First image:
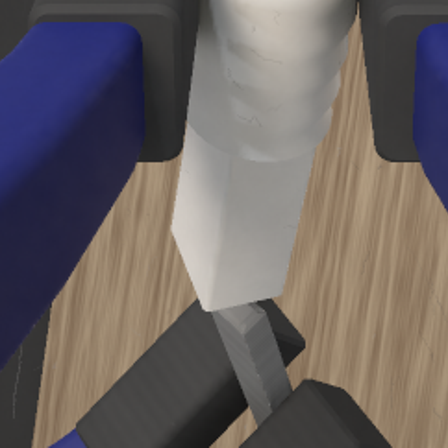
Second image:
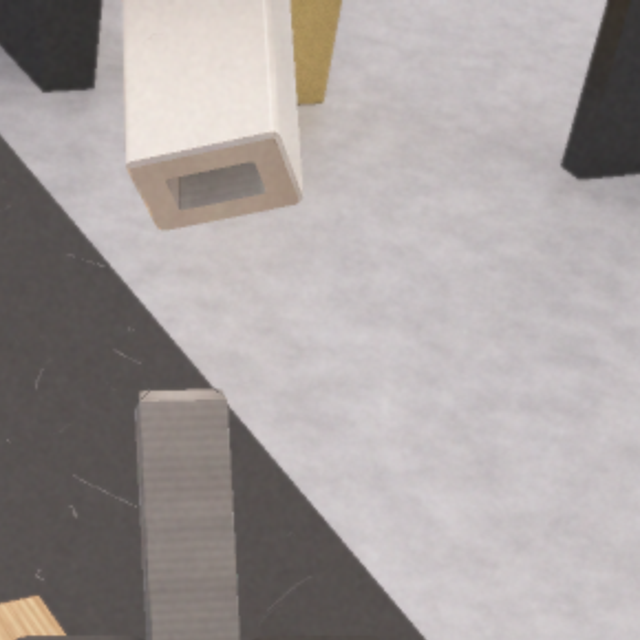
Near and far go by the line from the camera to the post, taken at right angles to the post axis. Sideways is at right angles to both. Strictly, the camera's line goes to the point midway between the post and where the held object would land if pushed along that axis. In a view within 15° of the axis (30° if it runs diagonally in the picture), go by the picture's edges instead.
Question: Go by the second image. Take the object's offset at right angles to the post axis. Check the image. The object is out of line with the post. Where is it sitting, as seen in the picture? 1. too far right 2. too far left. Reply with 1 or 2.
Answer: 1

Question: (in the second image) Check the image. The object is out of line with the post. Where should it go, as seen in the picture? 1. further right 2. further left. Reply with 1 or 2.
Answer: 2

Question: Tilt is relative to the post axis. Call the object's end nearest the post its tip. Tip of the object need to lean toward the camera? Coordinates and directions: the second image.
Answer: No
